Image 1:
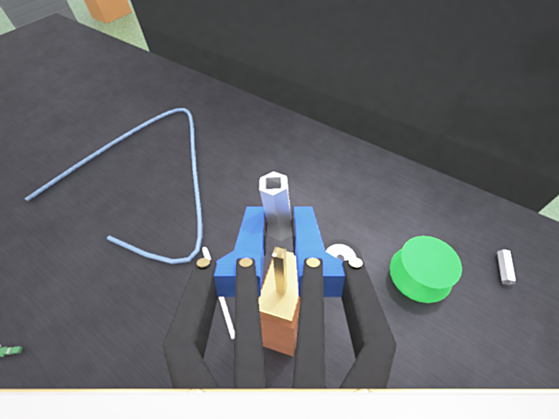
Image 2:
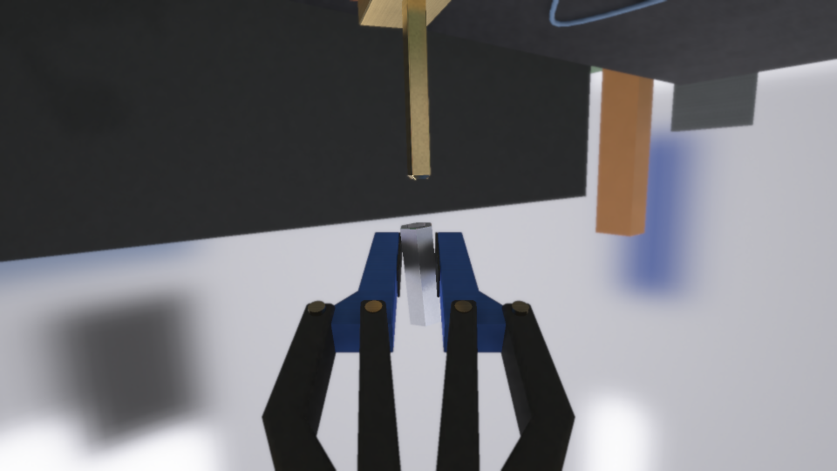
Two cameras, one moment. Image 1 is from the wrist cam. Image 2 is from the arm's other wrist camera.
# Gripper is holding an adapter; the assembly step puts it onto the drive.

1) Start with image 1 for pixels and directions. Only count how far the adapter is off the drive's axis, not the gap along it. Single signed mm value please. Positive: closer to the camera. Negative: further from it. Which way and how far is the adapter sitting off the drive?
-2.8
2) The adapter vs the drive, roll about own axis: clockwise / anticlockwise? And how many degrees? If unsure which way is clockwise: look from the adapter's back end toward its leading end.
18° anticlockwise
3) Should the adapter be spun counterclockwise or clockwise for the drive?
Clockwise
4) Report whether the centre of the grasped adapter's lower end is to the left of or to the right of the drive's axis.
right
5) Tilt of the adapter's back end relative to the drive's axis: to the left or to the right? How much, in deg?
4° left
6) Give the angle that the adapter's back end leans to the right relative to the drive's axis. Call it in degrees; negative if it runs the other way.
-4
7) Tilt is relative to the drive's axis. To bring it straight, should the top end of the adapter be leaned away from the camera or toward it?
Lean it 2 degrees toward the camera.
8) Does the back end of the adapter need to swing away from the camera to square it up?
No
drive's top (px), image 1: (279, 251)
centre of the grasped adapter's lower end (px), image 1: (281, 230)
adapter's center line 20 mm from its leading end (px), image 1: (277, 206)
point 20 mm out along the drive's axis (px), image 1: (277, 231)
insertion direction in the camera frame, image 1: [0.03, 0.59, 0.81]
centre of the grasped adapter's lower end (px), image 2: (415, 225)
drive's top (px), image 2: (418, 178)
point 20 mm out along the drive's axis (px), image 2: (420, 236)
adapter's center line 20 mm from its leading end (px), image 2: (421, 279)
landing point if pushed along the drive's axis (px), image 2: (414, 178)
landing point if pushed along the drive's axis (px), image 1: (282, 246)
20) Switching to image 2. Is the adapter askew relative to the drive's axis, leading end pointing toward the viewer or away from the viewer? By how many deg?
1° toward
